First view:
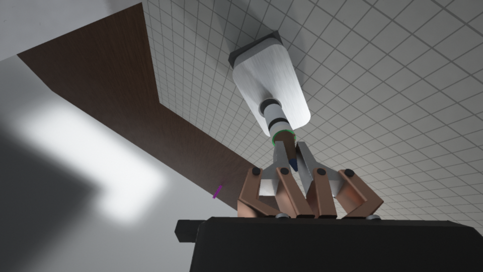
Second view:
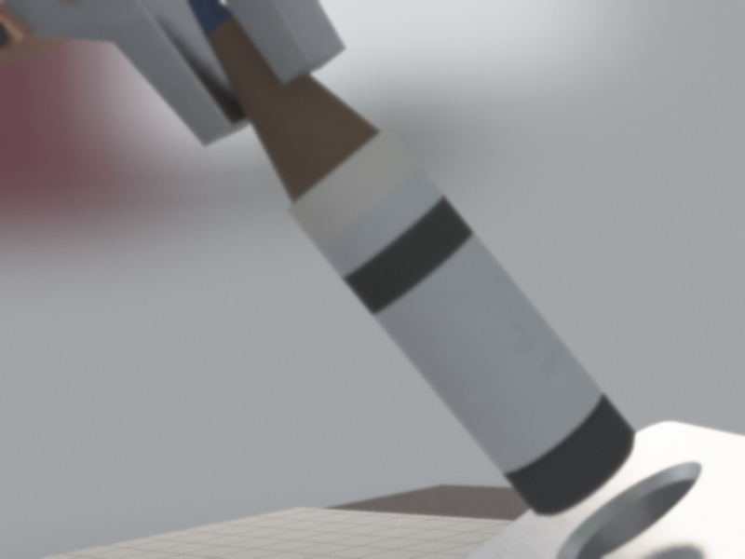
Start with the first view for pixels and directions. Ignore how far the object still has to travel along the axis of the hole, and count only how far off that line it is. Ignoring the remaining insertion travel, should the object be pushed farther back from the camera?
Yes.

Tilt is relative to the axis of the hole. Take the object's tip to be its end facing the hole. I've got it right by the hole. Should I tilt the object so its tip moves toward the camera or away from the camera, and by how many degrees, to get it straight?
Tip toward the camera, 3°

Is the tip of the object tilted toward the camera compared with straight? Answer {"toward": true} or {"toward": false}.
{"toward": false}

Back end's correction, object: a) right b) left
b

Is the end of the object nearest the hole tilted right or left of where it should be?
left

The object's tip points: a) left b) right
a

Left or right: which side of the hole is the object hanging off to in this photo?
right

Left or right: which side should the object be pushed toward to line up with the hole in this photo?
left

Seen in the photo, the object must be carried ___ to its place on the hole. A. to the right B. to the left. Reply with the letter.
B
